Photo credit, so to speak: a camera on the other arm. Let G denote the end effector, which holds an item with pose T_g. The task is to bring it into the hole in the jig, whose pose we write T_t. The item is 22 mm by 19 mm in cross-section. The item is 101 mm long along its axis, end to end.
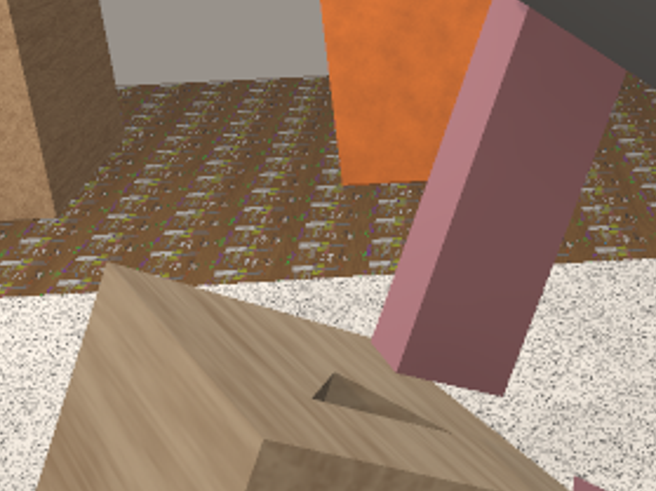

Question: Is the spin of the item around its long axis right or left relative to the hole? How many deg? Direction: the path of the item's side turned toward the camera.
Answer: Right, 16 degrees

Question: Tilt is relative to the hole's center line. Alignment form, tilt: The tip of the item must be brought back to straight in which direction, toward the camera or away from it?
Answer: The tip must be brought back 2° away from the camera.

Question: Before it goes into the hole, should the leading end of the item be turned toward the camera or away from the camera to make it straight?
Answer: away

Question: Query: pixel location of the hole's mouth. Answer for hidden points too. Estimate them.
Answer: (367, 401)

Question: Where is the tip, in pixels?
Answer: (423, 370)

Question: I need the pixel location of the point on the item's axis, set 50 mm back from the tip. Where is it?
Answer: (547, 33)

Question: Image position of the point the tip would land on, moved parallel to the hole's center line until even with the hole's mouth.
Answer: (407, 413)

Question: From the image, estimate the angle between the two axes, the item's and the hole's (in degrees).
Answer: 2 degrees
